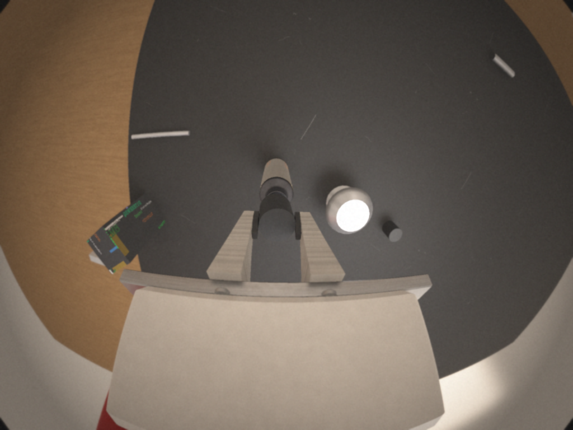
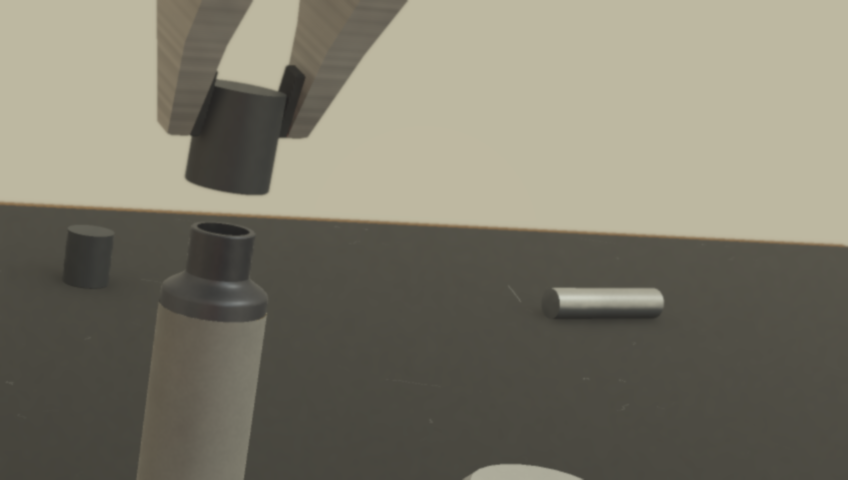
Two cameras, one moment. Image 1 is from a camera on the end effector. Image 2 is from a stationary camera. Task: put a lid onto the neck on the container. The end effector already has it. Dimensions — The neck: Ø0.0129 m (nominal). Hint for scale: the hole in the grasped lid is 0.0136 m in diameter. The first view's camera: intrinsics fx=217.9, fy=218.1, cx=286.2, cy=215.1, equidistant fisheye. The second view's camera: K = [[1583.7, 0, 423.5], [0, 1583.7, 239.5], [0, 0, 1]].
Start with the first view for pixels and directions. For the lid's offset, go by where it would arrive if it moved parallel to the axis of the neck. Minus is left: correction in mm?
0.7 mm
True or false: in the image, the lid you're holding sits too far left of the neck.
True
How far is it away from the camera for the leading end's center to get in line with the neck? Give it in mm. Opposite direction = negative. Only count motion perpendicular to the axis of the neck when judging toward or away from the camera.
-0.2
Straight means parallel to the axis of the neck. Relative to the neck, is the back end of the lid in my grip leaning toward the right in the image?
Yes
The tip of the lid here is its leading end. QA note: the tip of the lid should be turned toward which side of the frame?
Right
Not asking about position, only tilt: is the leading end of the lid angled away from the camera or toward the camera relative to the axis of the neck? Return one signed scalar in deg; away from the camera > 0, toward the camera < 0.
0
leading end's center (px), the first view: (275, 208)
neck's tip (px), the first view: (276, 202)
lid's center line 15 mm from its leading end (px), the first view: (276, 220)
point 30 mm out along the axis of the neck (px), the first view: (276, 226)
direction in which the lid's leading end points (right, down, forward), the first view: [-0.09, -0.42, 0.90]
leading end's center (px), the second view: (226, 185)
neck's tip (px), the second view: (223, 229)
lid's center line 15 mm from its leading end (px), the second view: (239, 111)
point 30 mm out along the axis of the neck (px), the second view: (243, 80)
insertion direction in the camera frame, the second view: [-0.15, 0.97, 0.20]
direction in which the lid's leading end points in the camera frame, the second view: [-0.19, 0.97, 0.18]
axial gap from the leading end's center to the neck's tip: 8.9 mm
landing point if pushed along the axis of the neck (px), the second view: (220, 229)
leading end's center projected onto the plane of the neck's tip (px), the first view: (275, 202)
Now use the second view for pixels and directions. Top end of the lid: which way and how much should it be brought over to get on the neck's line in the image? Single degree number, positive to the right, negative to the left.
-2°
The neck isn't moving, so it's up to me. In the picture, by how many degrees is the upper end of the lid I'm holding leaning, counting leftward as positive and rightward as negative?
-2°
